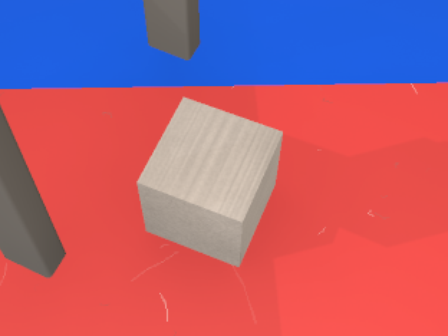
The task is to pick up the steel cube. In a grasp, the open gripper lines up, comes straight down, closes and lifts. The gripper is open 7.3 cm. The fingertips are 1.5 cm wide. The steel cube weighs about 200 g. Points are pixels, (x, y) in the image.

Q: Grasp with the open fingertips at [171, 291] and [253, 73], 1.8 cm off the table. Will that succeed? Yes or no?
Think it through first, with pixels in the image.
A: Way in: clear.
The fingers overlap it by 1.1 cm from their tips.
Width at the pads: 2.9 cm
Once gripped, the pads press on it head-on.
Weight: about 200 g
Center of mass: [211, 183], 0.1 cm horizontally from the middle of where it's gripped
The pads can hold that.
Answer: Yes
